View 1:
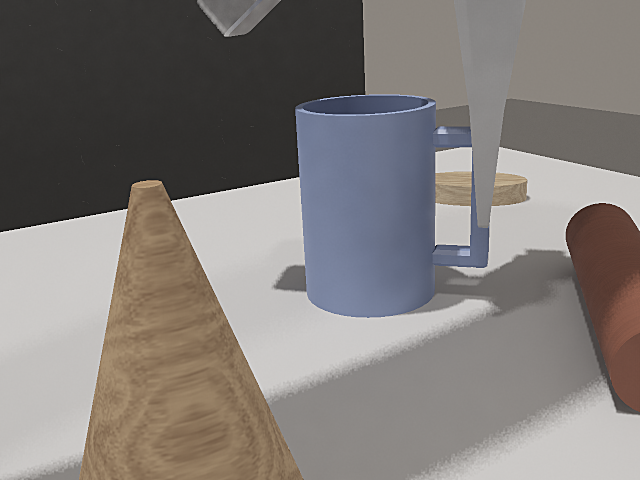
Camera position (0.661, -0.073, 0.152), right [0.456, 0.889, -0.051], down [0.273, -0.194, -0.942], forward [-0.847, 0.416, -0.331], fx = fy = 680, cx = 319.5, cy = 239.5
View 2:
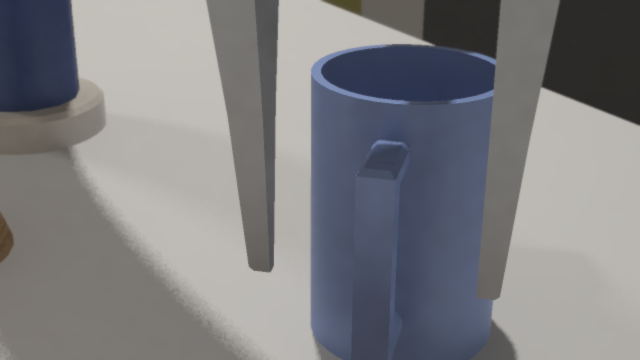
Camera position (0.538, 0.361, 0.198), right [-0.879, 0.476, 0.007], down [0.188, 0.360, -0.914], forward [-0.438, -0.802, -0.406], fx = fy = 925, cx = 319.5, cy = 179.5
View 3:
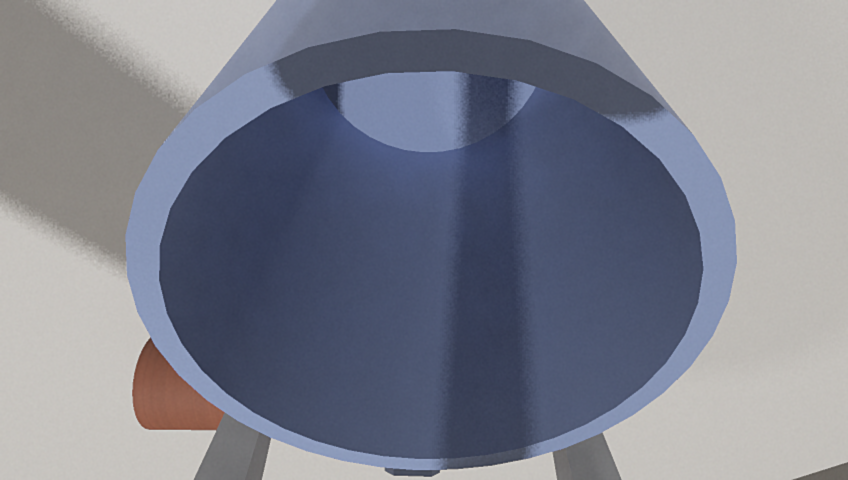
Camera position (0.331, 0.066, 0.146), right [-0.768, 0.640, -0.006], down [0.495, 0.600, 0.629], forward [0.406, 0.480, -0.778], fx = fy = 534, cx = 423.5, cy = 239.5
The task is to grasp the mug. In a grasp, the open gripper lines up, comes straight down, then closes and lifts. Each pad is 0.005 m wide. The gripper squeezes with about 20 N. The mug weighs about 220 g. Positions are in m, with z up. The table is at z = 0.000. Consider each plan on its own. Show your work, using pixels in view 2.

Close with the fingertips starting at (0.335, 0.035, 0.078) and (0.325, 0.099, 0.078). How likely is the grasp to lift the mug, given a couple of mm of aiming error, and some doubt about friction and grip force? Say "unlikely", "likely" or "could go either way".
Open fingertips: (371, 73) and (482, 114)
Their height above the table: 0.078 m
Way in: a finger hits the mug at (483, 56).
Answer: unlikely

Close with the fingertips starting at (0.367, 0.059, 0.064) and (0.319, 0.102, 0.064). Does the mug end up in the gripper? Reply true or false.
Open fingertips: (333, 133) and (497, 148)
Their height above the table: 0.064 m
Way in: clear.
The fingers overlap it by 0.038 m from their tips.
They meet a corner or a slope.
That's too steep for friction to hold.
Answer: false

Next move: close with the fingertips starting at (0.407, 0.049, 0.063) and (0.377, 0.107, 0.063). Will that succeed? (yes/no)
Open fingertips: (233, 146) and (374, 185)
Their height above the table: 0.063 m
Way in: clear.
The fingers overlap it by 0.039 m from their tips.
Width at the pads: 0.007 m
Once gripped, the pads press on it head-on.
Weight: about 220 g
Center of mass: (401, 225), 0.033 m horizontally from the middle of where it's gripped
The pads can hold that.
Answer: yes

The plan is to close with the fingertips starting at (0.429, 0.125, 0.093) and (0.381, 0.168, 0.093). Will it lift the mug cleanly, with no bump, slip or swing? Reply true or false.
Open fingertips: (262, 149) and (480, 170)
Their height above the table: 0.093 m
Way in: clear.
Between the pads: nothing. They close 0.003 m short of it.
Answer: false
